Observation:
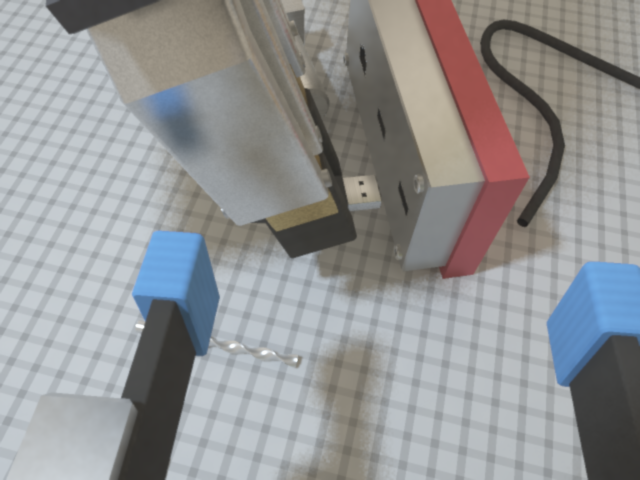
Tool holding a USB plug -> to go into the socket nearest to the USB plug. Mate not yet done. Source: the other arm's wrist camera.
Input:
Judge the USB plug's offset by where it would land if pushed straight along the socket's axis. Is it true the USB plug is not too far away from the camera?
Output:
No

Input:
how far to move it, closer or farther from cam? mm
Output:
closer, 6.0 mm

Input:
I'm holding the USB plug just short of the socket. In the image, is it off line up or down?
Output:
up

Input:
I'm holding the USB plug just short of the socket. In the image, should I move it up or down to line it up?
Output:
down

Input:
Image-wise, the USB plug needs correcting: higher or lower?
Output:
Lower
